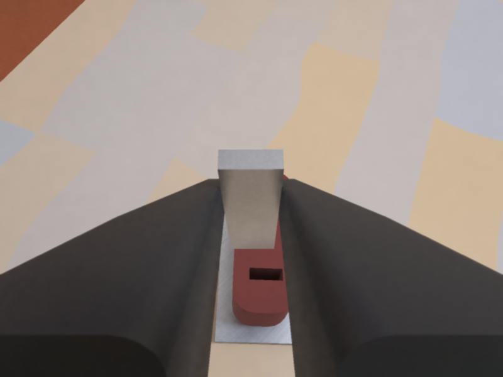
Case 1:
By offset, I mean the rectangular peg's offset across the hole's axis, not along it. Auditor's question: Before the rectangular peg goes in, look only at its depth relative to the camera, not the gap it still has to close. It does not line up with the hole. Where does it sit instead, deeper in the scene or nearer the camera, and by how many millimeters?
Nearer the camera, 4 mm
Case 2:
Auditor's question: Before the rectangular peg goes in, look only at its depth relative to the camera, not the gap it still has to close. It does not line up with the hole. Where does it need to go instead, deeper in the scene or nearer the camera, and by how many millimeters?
Deeper in the scene, 4 mm
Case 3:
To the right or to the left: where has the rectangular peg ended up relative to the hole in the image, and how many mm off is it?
To the left, 8 mm
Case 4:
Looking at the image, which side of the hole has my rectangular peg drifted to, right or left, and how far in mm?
Left, 8 mm
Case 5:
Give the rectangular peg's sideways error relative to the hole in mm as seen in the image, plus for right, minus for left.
-8 mm
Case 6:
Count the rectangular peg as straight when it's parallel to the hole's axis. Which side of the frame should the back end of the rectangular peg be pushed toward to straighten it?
Right
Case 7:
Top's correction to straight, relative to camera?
3° away from the camera.
